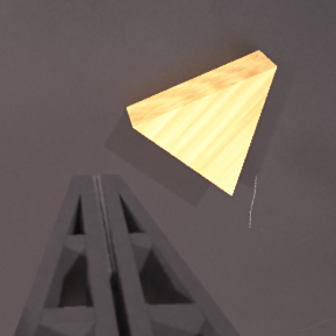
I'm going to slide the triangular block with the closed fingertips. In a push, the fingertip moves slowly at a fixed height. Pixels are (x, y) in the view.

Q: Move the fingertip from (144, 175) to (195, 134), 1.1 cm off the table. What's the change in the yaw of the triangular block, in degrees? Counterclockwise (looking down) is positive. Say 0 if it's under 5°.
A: 0
